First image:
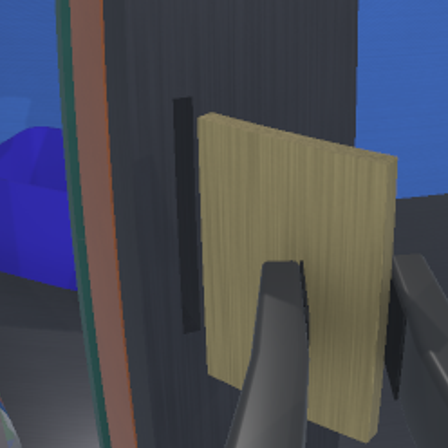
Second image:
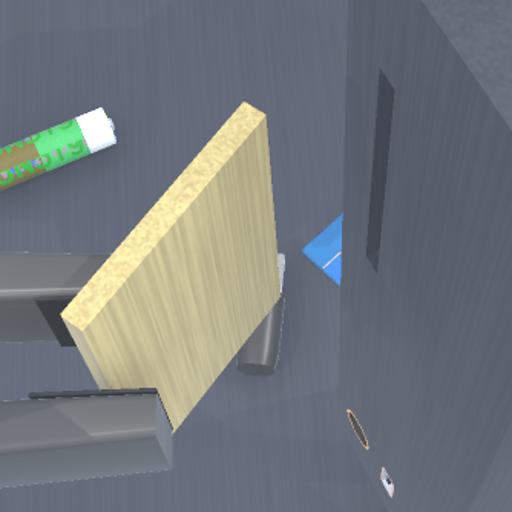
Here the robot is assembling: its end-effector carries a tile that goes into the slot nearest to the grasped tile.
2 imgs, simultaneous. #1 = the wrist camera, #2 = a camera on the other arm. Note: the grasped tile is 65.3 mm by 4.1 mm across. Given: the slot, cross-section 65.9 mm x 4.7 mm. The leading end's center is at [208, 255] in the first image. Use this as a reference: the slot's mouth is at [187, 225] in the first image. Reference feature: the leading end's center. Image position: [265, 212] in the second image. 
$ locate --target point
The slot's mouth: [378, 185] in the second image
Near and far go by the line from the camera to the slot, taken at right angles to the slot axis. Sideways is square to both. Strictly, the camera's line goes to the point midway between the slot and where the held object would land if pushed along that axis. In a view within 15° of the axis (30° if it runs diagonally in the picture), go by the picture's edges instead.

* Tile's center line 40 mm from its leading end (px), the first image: [376, 315]
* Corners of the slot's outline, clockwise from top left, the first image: [172, 98], [192, 96], [200, 330], [183, 334]
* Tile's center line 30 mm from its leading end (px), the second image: [155, 346]
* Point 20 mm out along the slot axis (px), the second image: [276, 232]
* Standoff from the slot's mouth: 20 mm
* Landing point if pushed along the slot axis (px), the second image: [371, 163]
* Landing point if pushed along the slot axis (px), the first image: [175, 214]

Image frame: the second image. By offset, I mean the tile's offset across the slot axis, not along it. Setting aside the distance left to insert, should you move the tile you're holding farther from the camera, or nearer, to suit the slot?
Farther

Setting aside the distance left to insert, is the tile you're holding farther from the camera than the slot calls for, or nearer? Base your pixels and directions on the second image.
Nearer

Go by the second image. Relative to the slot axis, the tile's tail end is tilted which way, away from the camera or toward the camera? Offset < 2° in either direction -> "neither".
Toward

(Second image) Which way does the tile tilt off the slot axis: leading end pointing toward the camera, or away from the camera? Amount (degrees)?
Away, 12.8°

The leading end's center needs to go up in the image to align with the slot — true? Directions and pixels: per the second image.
No

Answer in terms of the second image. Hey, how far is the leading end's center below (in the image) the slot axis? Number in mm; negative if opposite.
-4

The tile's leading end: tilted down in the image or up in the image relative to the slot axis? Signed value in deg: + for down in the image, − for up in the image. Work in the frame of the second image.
-24.4

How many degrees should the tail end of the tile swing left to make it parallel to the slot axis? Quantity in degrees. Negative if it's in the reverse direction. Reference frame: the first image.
23.4

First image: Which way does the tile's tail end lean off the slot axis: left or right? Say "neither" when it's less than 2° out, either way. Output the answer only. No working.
Right
